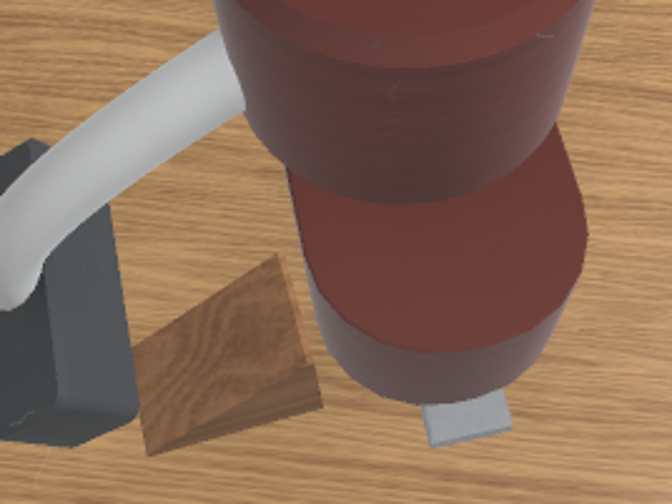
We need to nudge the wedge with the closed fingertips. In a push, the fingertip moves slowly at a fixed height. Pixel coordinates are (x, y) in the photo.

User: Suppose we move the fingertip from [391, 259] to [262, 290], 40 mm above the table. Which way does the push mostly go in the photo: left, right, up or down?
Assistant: left

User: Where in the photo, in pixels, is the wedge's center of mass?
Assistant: [244, 358]

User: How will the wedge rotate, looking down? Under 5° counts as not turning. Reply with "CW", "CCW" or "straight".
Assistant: CCW
